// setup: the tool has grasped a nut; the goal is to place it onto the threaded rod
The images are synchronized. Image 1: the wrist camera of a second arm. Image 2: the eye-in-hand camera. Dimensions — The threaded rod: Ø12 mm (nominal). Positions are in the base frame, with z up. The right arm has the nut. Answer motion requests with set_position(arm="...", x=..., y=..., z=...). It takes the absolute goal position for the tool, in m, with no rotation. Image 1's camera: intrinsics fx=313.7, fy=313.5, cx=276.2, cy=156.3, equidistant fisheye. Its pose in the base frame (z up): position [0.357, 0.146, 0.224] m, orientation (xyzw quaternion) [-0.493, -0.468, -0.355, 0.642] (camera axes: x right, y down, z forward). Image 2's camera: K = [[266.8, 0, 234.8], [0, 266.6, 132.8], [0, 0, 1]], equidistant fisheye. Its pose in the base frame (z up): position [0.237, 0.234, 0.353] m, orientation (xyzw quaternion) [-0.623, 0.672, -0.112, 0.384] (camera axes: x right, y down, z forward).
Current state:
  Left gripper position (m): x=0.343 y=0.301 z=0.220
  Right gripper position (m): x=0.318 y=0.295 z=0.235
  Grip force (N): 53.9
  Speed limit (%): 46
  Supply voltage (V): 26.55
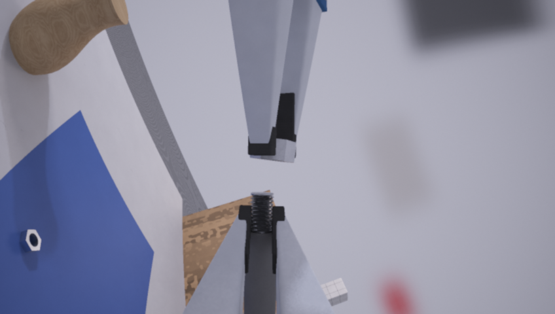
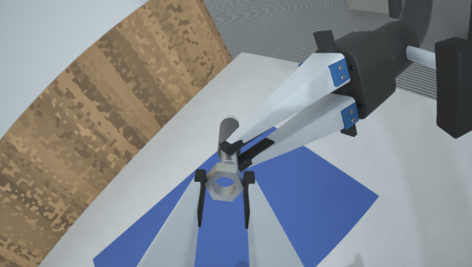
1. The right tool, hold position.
set_position(arm="right", x=0.318, y=0.295, z=0.235)
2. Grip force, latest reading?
53.9 N
